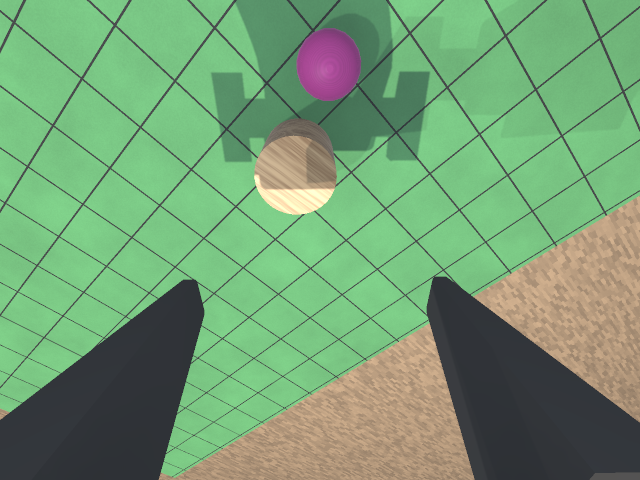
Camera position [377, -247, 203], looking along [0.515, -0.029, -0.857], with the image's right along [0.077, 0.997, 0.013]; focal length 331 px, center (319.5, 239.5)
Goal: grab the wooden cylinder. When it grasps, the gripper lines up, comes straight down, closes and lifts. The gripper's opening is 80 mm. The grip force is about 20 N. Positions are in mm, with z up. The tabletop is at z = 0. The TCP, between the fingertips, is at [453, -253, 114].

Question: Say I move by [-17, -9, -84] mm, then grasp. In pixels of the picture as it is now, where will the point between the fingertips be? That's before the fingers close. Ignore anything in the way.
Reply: [296, 170]

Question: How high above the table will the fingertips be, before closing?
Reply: 30 mm

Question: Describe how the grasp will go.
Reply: It's held firmly, and lifts cleanly.
